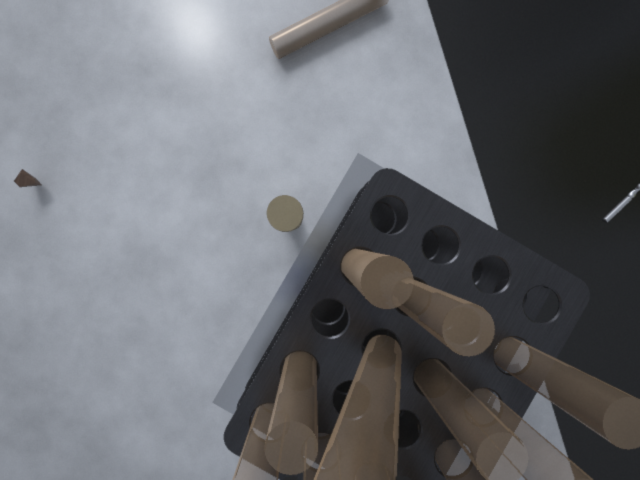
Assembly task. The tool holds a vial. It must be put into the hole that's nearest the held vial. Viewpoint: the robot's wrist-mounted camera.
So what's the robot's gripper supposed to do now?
Swing the vial's rear end 17° to the right, pivoting on its leading end. Then push it straight in.

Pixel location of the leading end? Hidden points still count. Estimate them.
x=383, y=351

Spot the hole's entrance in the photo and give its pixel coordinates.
x=381, y=348

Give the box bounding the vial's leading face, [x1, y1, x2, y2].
[368, 336, 399, 367]

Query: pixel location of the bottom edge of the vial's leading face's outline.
x=383, y=367

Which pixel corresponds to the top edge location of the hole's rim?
x=381, y=329

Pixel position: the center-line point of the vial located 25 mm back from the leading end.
x=380, y=368

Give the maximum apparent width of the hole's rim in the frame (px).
37

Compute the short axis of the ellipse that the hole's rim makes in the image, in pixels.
37

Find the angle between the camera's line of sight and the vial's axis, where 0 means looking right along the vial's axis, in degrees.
19

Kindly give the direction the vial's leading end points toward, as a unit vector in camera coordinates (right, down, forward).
[0.28, 0.02, 0.96]

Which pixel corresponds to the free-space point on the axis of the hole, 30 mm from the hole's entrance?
x=395, y=370

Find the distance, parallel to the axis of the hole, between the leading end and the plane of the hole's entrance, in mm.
5.7 mm

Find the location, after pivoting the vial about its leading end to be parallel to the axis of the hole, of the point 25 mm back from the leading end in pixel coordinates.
x=395, y=370

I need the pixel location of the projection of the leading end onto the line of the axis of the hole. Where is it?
x=383, y=351

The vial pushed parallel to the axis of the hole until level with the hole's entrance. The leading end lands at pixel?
x=381, y=348
